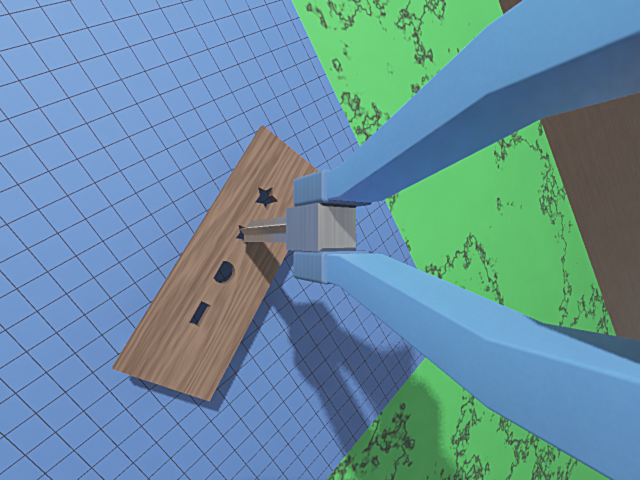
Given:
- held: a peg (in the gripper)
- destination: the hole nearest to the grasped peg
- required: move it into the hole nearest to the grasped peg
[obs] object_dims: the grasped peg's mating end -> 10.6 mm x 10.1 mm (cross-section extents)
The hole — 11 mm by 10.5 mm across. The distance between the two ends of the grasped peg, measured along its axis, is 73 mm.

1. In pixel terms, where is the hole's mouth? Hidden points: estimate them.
[245, 233]
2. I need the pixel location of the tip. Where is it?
[250, 232]
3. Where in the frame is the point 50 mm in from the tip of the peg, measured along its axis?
[302, 229]
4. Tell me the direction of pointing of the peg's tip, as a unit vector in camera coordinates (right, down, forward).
[-0.54, 0.00, 0.84]
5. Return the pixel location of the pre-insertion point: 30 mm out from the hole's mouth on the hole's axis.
[270, 232]
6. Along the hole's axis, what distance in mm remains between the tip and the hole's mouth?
8 mm
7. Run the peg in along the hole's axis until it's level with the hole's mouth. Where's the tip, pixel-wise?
[244, 232]
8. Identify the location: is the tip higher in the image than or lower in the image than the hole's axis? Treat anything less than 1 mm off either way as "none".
none
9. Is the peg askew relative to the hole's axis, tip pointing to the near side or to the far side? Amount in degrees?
near side, 1 degree
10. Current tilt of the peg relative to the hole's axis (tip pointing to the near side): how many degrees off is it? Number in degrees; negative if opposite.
1
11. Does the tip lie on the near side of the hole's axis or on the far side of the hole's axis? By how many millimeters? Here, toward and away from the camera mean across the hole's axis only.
near side, 1 mm
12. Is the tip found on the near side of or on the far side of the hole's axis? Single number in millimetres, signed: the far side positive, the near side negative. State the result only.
-1
